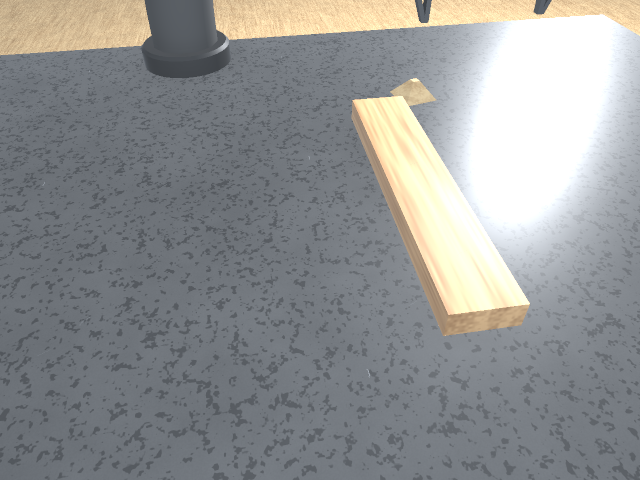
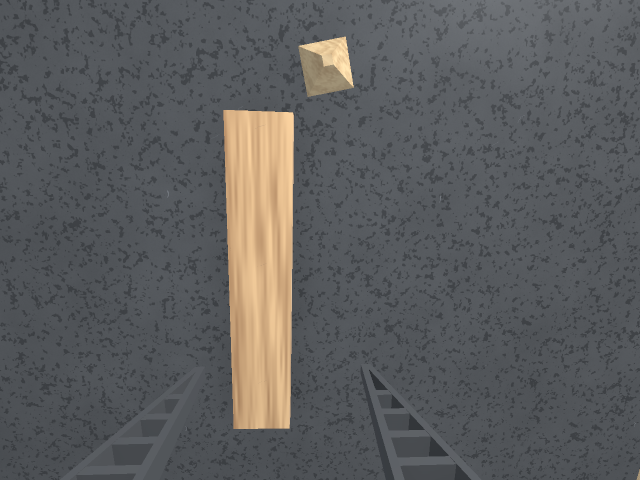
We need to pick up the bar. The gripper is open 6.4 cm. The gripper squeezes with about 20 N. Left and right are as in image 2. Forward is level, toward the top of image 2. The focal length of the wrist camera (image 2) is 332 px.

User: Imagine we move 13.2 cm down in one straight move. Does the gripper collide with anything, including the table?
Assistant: Yes

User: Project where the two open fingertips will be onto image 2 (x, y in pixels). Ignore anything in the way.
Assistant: (254, 270) and (334, 270)

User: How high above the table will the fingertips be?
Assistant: -1.2 cm
